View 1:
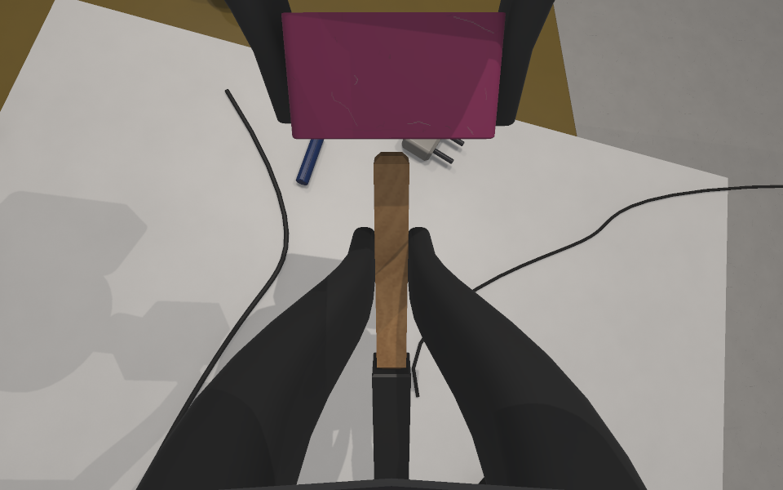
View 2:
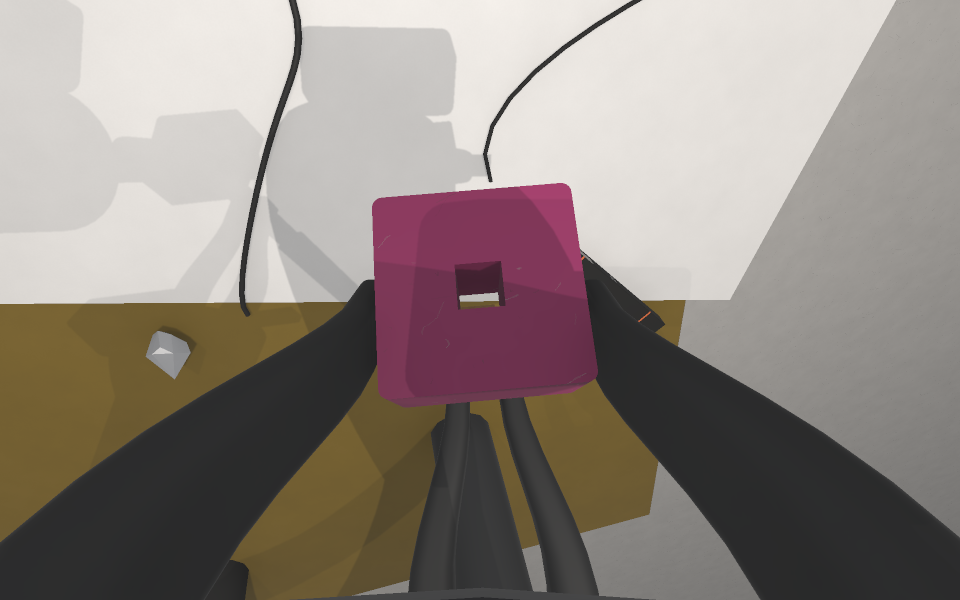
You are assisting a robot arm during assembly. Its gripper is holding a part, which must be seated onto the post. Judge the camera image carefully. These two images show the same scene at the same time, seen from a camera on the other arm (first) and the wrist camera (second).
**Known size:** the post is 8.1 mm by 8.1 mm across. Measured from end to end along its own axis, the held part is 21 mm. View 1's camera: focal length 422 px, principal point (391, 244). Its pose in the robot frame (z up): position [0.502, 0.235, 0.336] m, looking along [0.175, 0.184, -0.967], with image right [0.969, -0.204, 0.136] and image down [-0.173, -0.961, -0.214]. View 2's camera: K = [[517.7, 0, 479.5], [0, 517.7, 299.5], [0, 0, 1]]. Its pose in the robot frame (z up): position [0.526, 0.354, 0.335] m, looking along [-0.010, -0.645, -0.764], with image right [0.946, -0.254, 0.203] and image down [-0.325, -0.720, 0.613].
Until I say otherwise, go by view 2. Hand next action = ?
It's lined up and straight, so slide it straight on.

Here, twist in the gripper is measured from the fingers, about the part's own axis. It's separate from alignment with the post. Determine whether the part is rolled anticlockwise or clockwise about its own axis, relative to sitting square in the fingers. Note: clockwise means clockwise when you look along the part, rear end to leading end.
anticlockwise
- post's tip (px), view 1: (391, 153)
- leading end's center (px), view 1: (393, 126)
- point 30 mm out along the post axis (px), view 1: (391, 5)
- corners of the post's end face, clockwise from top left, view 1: (380, 151), (402, 151), (402, 156), (380, 156)
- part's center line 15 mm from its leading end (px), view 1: (393, 53)
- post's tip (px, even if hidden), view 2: (479, 321)
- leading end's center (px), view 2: (480, 312)
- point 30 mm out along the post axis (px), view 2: (477, 281)
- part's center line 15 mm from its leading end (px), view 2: (479, 293)
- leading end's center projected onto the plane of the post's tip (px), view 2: (480, 319)
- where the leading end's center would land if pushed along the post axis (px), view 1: (393, 153)
